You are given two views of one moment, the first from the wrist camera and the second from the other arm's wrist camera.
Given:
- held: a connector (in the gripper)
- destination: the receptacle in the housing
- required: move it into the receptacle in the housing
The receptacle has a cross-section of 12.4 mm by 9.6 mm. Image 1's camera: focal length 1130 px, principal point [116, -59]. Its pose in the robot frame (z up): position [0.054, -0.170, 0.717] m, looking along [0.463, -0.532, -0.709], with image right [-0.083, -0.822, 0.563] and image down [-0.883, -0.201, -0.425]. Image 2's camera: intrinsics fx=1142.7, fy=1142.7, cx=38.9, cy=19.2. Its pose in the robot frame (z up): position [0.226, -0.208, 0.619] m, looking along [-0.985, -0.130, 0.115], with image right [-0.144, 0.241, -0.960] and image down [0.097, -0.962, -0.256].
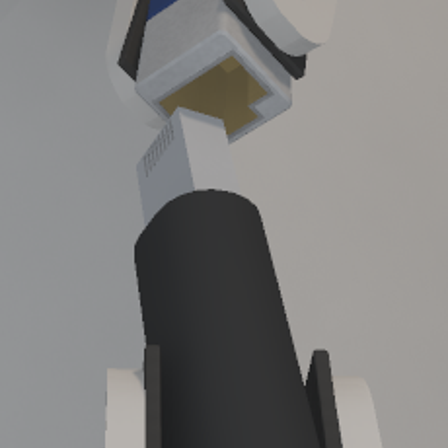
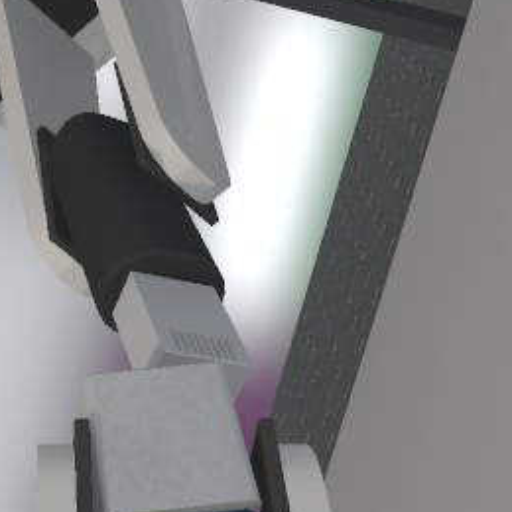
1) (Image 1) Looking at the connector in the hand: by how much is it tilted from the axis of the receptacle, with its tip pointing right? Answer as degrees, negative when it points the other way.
-12.6

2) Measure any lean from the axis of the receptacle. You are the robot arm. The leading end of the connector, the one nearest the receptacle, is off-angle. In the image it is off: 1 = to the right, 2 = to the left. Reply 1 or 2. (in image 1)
2
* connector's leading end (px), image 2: [198, 380]
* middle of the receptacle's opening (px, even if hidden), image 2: [148, 404]

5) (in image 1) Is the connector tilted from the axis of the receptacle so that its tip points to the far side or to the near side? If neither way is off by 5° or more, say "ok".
near side
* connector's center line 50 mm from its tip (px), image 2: [101, 157]
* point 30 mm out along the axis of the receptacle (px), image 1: [200, 263]
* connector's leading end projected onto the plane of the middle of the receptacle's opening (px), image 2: [204, 404]

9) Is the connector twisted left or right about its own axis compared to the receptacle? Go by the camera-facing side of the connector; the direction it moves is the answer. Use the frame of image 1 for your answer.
left

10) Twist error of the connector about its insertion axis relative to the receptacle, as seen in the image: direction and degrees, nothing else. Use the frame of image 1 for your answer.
counterclockwise 21.7°
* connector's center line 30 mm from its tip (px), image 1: [217, 343]
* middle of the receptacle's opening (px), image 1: [212, 97]
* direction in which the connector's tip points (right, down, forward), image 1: [-0.10, -0.59, 0.80]
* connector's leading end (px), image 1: [178, 141]

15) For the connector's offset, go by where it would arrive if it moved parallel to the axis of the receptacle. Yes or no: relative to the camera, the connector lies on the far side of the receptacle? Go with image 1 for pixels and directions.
Yes

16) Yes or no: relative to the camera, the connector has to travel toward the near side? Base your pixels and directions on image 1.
Yes
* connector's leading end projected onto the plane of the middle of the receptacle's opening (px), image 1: [180, 127]
